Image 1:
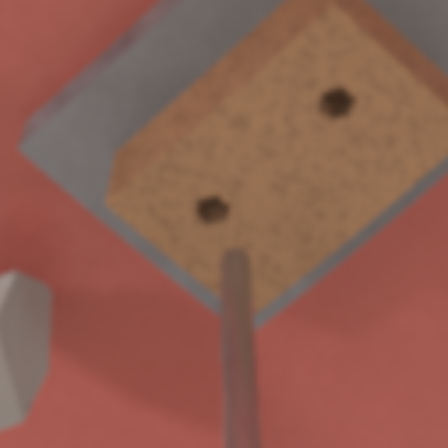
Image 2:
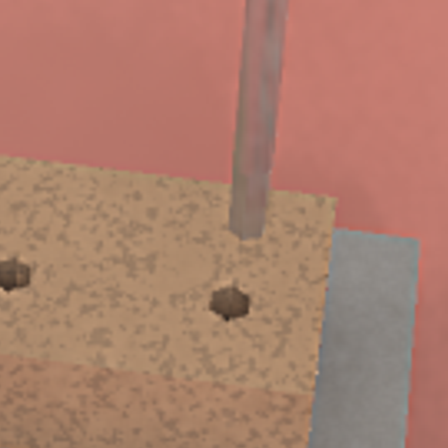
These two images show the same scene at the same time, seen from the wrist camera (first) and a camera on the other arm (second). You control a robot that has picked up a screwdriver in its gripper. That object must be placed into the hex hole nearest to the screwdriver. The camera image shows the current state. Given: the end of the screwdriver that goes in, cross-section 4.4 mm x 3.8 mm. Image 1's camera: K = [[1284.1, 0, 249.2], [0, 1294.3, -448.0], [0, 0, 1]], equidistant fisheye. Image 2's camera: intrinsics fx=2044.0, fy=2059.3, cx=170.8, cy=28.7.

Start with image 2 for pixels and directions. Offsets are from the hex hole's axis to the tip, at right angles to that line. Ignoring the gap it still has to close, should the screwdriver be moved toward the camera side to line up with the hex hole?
Yes
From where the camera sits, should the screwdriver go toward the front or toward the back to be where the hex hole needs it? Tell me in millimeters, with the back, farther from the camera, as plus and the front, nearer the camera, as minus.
-5.3 mm
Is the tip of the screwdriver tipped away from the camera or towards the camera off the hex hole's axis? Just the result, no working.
towards
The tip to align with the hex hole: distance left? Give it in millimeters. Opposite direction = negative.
1.3
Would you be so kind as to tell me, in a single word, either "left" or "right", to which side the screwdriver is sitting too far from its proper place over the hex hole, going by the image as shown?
right
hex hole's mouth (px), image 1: [212, 211]
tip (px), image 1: [235, 258]
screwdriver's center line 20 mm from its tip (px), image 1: [238, 342]
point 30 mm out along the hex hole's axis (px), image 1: [209, 329]
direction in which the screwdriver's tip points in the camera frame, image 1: [-0.03, -0.05, 1.00]
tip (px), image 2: [247, 228]
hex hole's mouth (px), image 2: [229, 300]
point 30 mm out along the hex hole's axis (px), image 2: [243, 100]
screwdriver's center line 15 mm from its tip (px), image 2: [256, 127]
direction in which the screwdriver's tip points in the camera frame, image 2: [-0.04, 0.77, 0.64]
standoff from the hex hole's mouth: 5.9 mm
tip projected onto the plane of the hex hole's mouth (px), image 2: [244, 264]
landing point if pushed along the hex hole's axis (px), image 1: [234, 237]
